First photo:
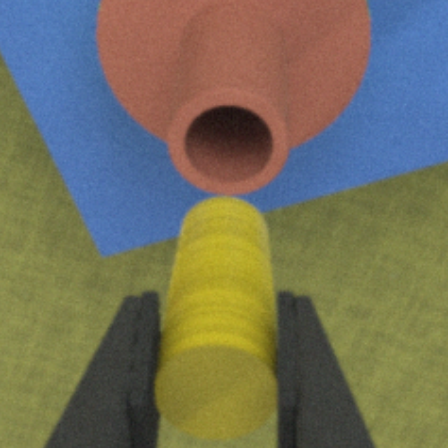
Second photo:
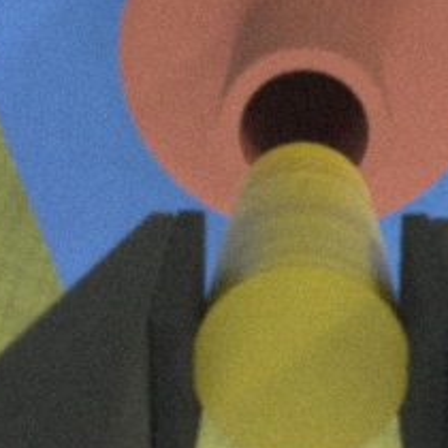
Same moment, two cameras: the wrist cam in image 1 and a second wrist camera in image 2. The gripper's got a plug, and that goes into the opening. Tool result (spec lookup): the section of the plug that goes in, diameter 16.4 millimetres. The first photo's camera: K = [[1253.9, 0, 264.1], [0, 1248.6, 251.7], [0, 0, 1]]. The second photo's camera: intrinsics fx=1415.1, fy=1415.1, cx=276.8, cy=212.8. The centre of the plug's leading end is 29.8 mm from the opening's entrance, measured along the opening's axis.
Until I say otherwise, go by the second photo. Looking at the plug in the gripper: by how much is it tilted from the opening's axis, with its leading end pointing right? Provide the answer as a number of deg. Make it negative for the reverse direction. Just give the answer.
0

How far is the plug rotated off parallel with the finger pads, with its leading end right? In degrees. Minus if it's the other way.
0
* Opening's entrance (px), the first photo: x=228, y=144
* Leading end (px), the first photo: x=224, y=233
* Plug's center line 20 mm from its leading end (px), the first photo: x=220, y=305
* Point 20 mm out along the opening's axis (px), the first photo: x=226, y=202
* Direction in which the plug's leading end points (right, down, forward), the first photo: [0.00, -0.57, 0.83]
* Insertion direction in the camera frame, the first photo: [0.00, -0.57, 0.83]
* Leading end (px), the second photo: x=302, y=207
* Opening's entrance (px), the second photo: x=304, y=133
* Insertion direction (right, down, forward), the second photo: [0.02, -0.32, 0.95]
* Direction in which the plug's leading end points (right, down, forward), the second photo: [0.02, -0.32, 0.95]
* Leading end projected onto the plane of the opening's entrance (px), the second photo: x=304, y=133
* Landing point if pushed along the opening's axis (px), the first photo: x=228, y=144
